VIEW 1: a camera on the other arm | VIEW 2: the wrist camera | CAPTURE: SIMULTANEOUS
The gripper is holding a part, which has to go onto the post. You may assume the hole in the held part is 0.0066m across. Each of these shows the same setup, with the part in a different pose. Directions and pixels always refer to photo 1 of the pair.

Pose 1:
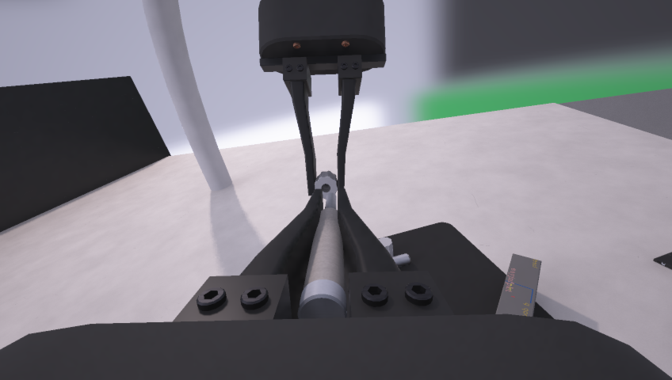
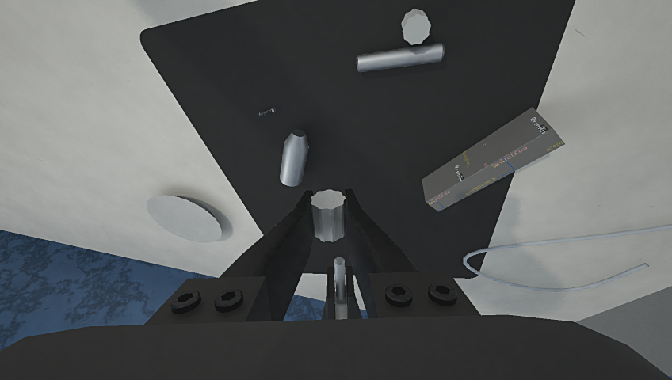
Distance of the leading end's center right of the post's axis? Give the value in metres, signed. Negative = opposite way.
-0.0045
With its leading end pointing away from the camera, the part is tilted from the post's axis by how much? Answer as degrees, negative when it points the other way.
0
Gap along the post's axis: 0.0225 m

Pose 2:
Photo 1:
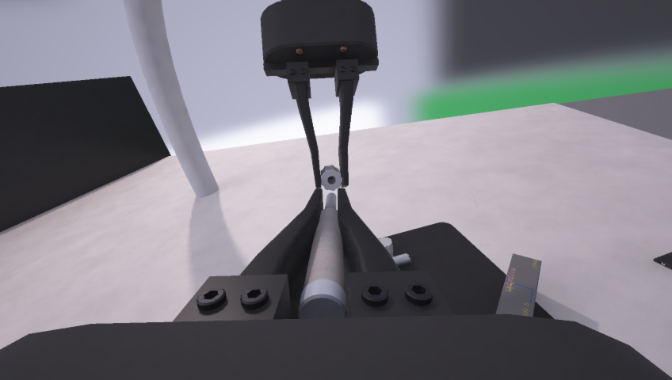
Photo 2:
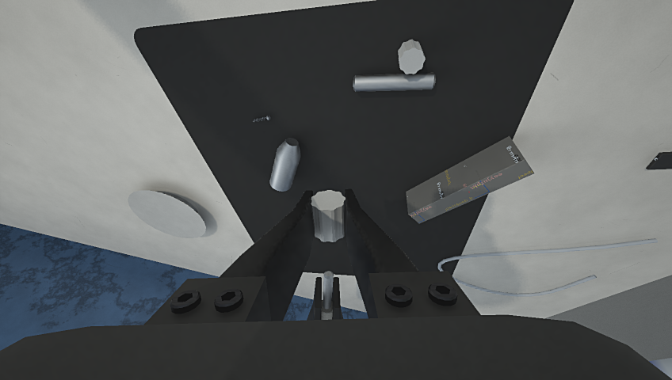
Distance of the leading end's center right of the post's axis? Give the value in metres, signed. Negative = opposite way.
-0.0009
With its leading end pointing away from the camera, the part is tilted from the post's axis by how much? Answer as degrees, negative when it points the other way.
-1
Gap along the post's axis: 0.0388 m

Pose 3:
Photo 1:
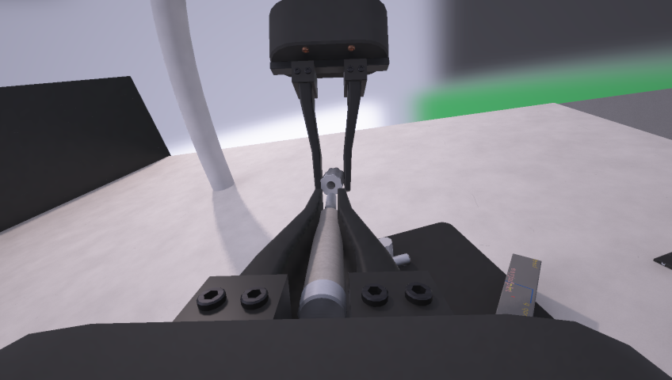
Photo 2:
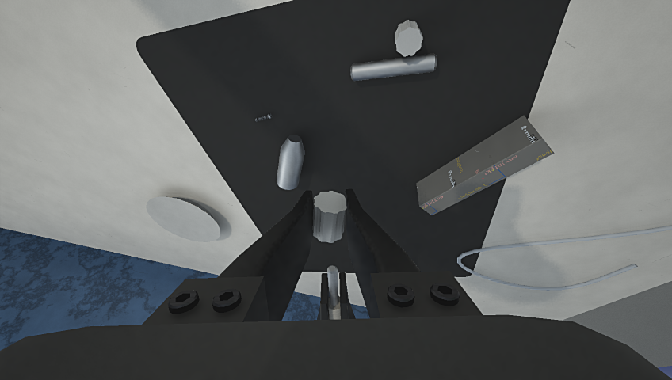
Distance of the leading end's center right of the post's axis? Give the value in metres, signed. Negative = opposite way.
-0.0011
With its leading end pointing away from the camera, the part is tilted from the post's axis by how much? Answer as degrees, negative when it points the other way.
+4
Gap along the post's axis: 0.0310 m

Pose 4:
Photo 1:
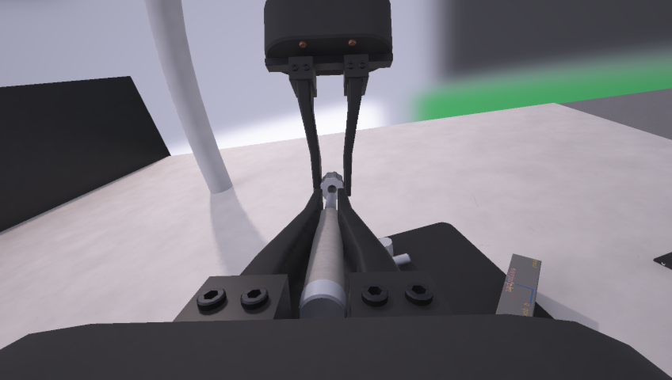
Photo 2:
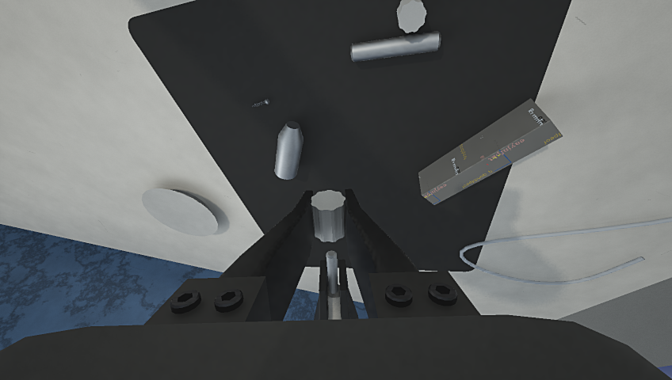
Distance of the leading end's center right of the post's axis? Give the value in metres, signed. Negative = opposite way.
0.0000
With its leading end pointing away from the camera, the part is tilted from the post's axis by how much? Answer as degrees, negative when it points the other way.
0
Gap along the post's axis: 0.0176 m

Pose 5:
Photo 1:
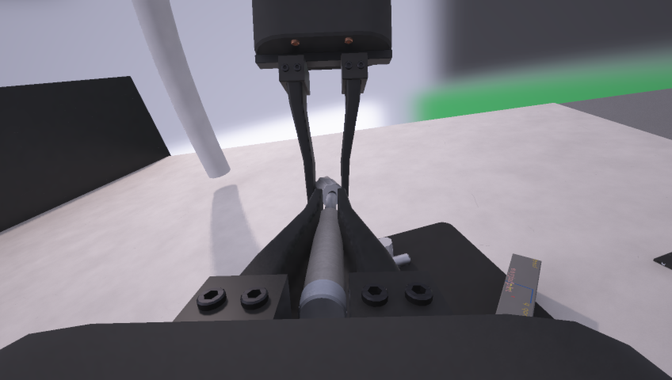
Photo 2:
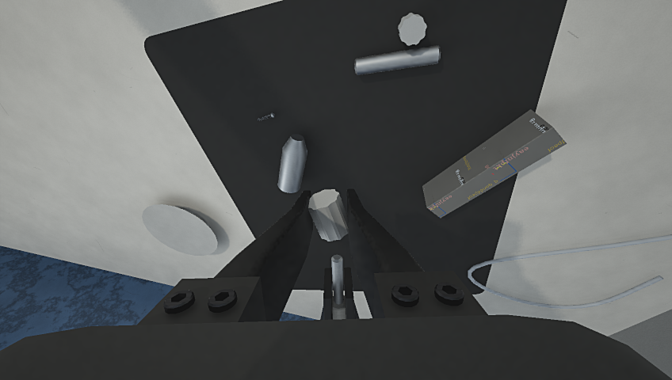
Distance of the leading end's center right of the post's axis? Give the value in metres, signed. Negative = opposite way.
+0.0003
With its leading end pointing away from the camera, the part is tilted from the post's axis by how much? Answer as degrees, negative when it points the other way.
0
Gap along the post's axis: 0.0157 m
